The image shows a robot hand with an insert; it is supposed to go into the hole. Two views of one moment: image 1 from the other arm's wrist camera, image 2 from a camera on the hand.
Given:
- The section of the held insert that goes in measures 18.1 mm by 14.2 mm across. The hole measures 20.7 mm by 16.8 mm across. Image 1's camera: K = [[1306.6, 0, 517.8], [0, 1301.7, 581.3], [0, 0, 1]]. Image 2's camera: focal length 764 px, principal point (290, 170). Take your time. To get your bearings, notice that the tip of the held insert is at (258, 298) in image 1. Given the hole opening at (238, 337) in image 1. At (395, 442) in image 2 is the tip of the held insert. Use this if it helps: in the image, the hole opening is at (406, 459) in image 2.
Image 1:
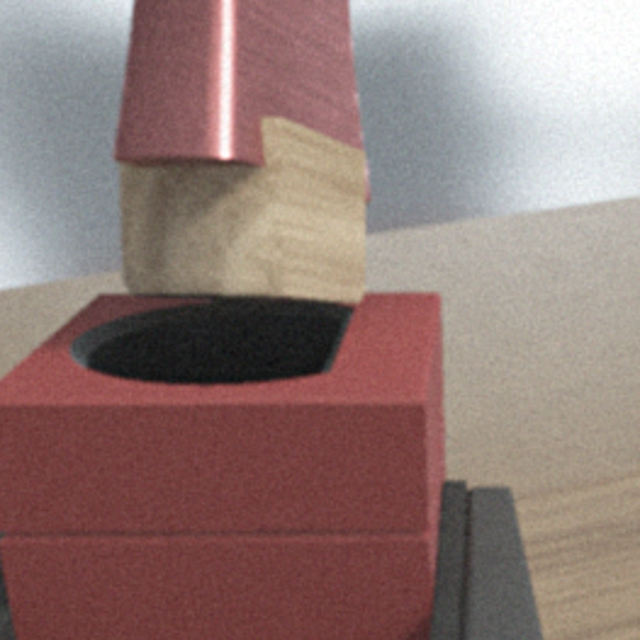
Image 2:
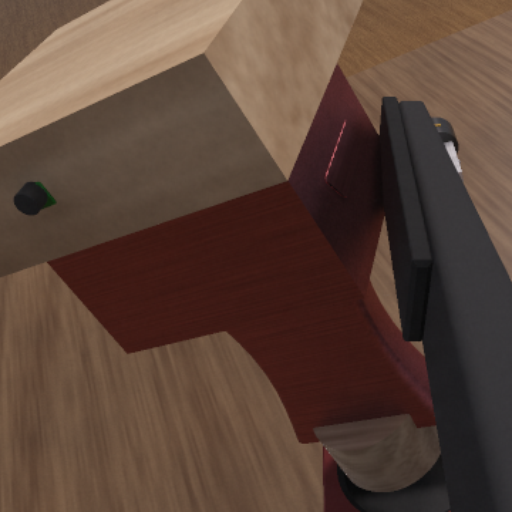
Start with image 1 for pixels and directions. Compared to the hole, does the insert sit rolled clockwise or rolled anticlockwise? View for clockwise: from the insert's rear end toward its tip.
clockwise

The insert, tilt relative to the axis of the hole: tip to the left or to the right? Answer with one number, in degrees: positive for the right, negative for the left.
-4

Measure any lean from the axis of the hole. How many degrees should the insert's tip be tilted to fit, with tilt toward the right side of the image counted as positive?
4°

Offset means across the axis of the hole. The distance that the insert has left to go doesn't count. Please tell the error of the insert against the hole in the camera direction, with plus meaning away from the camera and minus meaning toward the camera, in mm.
+1.0 mm

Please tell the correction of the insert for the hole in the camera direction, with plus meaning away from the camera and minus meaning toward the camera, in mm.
-1.0 mm

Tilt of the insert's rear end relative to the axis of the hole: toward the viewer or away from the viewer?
away
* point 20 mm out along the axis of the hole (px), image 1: (208, 27)
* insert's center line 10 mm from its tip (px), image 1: (256, 149)
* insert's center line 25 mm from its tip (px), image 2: (318, 336)
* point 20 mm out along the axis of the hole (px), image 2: (382, 369)
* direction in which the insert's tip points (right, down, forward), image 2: [0.50, 0.76, 0.41]
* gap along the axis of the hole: 2.4 mm
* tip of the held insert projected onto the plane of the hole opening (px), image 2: (397, 453)
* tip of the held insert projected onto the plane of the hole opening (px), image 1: (261, 332)
